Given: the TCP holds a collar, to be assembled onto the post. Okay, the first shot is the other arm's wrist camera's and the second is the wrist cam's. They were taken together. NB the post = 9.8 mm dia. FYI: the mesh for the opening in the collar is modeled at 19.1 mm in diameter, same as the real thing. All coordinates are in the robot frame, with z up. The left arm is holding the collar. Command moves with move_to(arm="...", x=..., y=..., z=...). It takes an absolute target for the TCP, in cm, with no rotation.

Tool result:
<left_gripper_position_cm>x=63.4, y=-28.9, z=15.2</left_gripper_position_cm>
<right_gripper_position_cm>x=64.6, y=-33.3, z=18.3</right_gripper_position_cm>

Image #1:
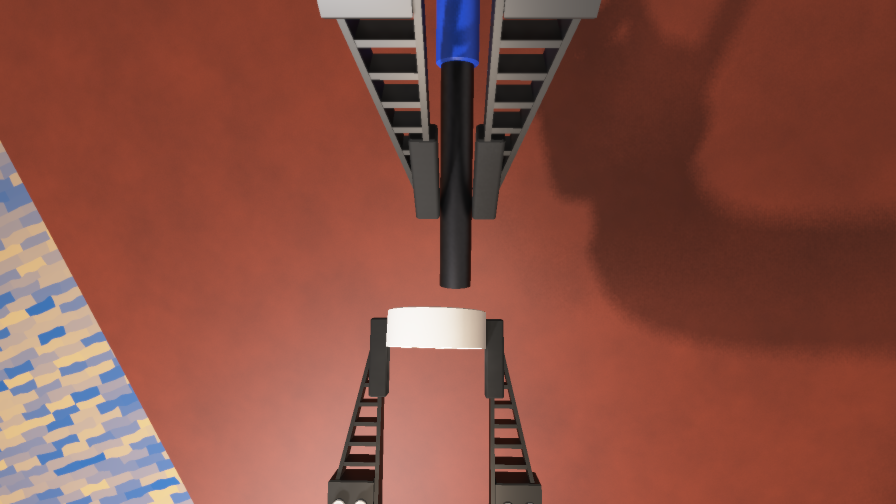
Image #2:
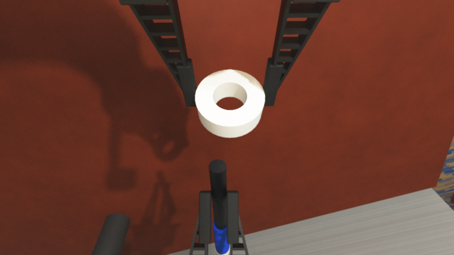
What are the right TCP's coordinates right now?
x=64.6, y=-33.3, z=18.3
